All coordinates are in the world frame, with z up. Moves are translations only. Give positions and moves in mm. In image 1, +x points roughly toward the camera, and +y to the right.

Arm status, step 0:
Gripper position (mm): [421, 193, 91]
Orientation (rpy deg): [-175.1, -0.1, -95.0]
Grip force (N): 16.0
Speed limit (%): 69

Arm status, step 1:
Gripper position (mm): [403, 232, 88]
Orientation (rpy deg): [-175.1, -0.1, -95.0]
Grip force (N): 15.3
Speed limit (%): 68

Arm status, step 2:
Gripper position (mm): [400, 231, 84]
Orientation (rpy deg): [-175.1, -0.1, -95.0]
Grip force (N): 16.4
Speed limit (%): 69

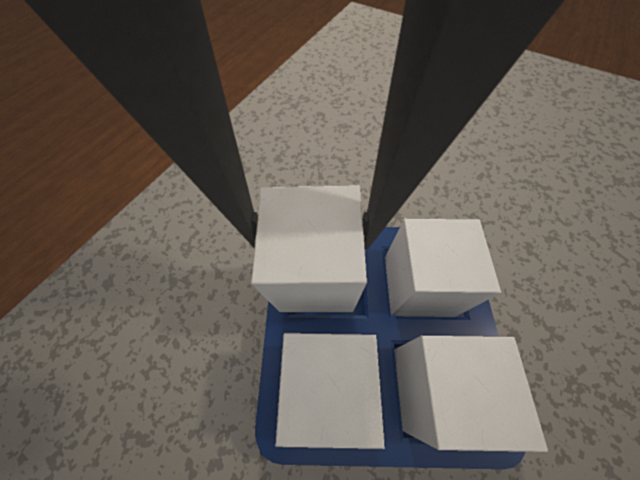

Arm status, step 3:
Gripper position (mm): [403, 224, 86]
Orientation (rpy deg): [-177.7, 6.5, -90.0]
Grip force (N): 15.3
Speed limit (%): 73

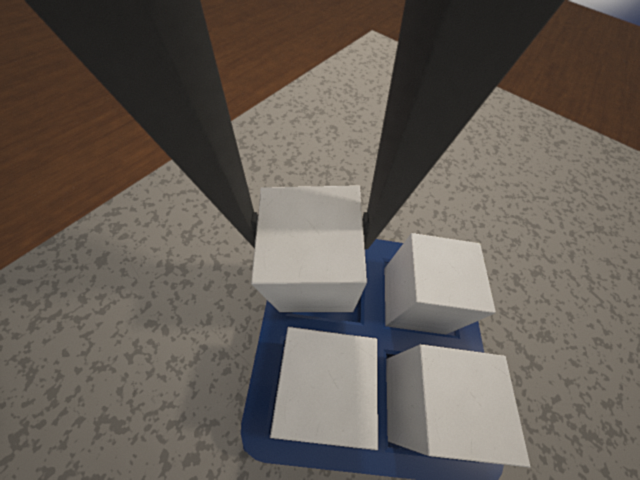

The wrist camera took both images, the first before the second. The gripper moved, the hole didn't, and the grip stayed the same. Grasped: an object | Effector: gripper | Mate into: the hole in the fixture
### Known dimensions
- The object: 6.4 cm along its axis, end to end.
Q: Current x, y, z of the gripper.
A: [403, 224, 86]
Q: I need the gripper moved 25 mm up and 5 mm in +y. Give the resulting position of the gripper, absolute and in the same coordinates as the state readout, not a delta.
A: [403, 229, 111]
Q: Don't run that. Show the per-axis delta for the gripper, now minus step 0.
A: [-18, 31, -5]
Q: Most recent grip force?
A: 15.3 N
